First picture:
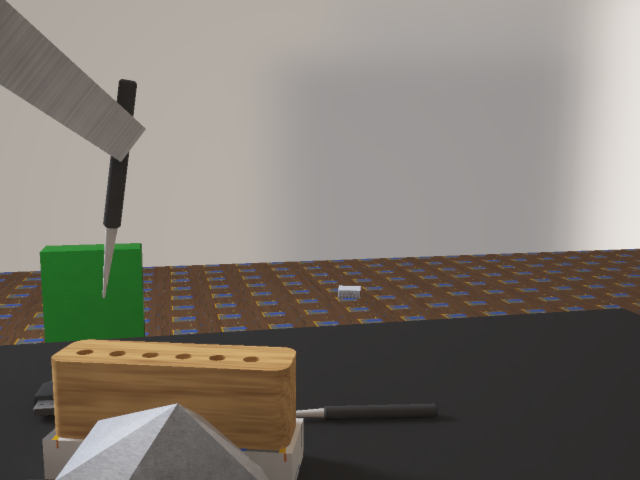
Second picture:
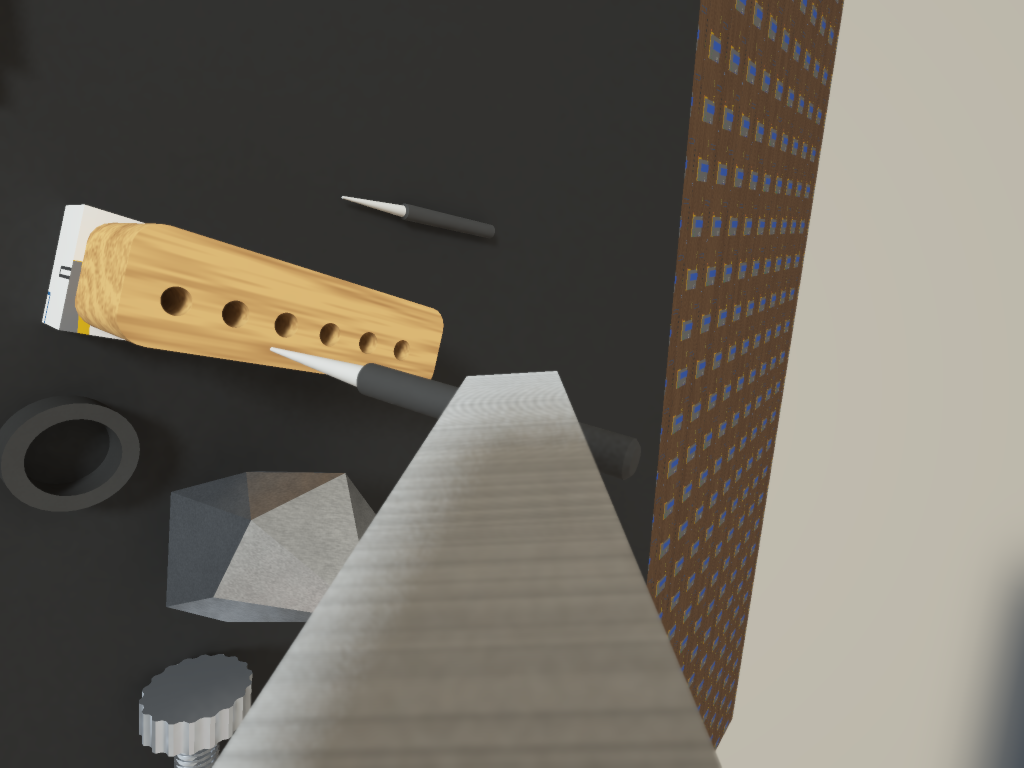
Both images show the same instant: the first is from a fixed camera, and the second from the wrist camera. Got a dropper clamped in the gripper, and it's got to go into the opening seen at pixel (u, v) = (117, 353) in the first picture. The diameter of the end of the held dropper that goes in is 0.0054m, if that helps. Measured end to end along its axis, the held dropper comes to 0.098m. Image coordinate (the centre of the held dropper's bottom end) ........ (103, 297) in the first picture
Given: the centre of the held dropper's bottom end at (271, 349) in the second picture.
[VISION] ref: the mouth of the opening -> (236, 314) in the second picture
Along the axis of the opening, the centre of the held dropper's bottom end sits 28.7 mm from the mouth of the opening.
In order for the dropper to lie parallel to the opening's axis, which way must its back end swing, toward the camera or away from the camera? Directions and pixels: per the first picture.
Away

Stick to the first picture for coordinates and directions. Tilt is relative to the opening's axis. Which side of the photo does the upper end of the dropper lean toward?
The right.

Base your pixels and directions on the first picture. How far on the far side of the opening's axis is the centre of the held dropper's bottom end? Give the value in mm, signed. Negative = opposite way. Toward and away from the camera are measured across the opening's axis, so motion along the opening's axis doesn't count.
-5

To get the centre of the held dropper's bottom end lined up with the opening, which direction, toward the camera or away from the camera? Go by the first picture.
Away

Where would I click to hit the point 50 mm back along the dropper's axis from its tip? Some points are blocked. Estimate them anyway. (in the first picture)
(115, 190)

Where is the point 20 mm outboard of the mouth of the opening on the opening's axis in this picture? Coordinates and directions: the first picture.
(115, 312)

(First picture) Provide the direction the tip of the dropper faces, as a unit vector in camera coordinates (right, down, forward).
[-0.17, 0.97, 0.20]

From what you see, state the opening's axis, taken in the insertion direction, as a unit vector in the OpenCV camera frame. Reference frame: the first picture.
[-0.01, 0.99, 0.16]

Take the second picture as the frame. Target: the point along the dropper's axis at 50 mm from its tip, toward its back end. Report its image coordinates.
(422, 395)

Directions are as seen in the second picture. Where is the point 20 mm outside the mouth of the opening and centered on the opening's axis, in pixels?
(270, 322)

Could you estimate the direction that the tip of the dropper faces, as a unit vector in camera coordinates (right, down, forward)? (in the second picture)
[-0.85, -0.23, 0.47]

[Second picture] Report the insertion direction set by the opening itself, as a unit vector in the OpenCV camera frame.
[-0.77, -0.19, 0.61]

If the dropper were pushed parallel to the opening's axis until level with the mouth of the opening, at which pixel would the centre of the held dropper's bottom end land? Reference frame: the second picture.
(222, 334)

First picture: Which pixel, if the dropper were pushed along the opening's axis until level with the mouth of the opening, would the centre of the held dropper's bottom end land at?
(106, 357)

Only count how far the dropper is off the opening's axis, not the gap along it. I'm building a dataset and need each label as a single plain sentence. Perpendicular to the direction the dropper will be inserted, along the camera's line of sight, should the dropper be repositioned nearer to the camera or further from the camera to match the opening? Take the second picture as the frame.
It should be repositioned further from the camera.

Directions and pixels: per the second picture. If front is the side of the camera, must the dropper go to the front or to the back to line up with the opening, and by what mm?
To the back, 2 mm.
